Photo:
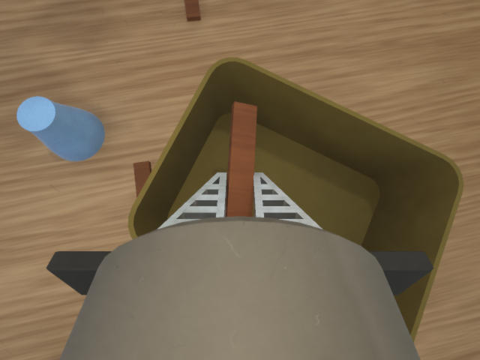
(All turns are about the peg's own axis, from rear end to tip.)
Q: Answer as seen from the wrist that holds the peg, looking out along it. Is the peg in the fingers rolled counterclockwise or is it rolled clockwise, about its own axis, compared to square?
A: clockwise
